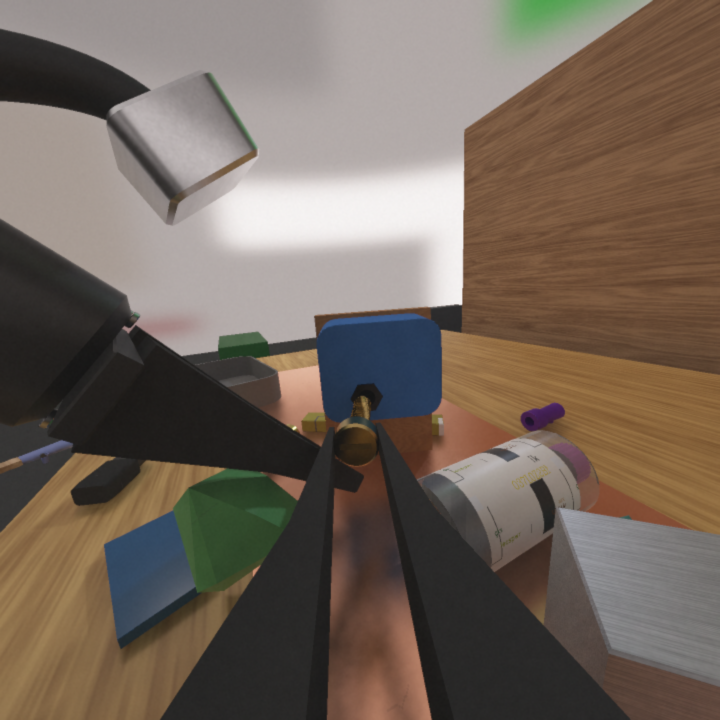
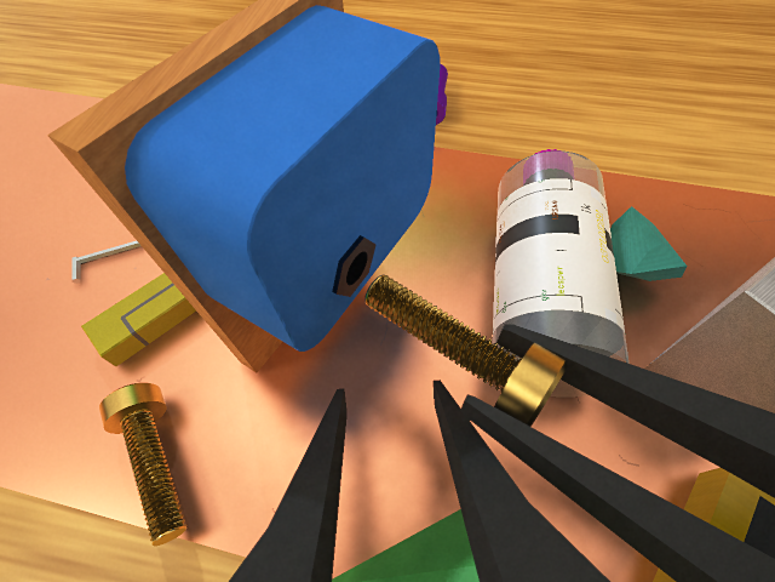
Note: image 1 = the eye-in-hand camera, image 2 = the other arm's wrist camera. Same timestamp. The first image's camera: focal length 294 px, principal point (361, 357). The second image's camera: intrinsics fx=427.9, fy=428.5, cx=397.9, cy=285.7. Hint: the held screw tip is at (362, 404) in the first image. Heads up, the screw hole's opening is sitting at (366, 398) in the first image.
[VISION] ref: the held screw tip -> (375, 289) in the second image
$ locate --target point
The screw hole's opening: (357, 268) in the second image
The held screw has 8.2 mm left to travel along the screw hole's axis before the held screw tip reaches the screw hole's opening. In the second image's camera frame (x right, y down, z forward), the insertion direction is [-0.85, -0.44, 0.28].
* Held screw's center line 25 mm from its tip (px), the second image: (453, 338)
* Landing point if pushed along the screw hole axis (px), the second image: (350, 276)

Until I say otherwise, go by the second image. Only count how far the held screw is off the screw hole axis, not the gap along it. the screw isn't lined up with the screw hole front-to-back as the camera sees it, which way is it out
forward, toward the camera

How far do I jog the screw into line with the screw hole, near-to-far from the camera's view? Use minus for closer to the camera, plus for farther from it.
+1 mm
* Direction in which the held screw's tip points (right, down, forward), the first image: [0.06, -0.18, 0.98]

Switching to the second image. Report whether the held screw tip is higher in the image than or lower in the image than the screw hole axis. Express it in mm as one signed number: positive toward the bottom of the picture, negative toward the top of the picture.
3

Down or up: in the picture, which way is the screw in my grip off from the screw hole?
down
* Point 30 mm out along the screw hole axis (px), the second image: (452, 317)

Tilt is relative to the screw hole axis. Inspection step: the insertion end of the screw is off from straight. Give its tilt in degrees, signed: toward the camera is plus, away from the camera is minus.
-6.0°

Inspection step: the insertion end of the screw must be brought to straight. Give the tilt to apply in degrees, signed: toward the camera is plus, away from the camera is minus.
6.0°

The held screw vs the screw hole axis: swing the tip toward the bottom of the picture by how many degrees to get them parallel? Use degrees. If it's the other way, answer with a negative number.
4.2
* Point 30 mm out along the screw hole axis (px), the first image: (371, 420)
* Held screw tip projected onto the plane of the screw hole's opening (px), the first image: (361, 398)

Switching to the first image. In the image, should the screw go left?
No

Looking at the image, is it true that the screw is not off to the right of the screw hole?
Yes
